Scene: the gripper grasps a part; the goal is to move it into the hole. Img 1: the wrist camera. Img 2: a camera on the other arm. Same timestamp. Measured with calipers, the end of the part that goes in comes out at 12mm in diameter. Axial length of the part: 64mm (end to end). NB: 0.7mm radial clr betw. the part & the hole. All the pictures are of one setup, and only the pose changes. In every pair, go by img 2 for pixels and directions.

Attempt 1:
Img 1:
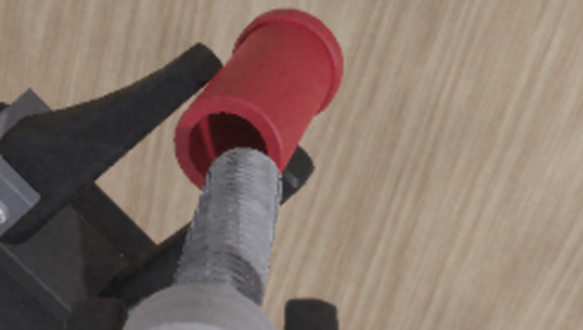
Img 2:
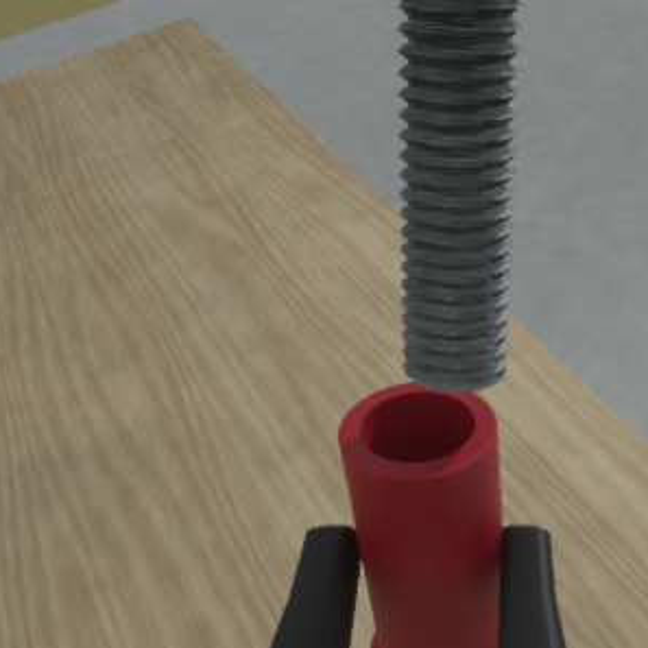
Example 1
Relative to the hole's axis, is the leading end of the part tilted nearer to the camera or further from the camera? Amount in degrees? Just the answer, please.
Nearer, 10°
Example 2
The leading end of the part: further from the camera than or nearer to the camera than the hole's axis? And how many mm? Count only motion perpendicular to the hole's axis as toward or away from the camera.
Further, 1.1 mm
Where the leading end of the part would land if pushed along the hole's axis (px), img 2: (459, 416)
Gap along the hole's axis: 6.3 mm

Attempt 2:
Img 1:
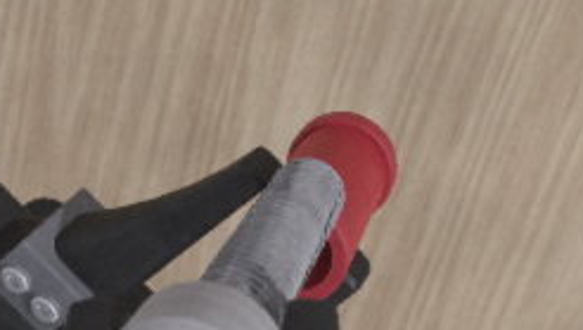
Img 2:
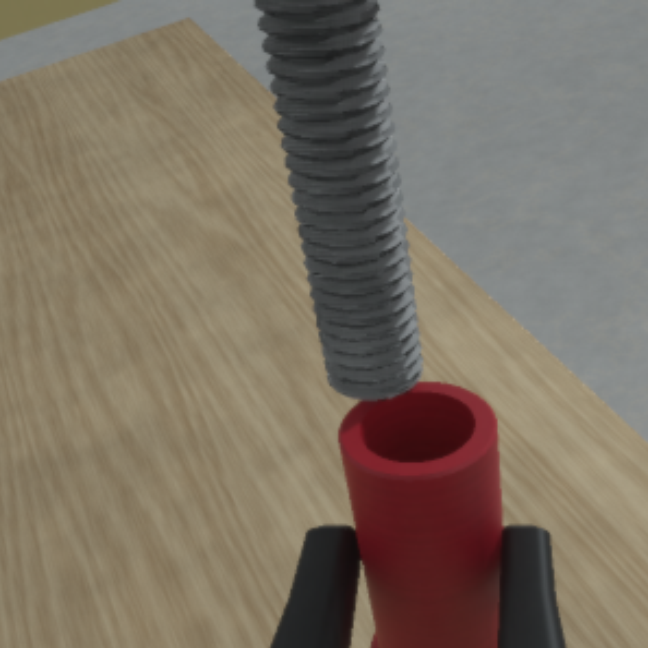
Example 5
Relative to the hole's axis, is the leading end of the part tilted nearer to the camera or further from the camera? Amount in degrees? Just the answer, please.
Nearer, 1°
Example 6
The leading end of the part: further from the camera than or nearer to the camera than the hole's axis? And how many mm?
Further, 10.8 mm
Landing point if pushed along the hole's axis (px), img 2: (376, 376)
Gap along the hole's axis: 0.3 mm
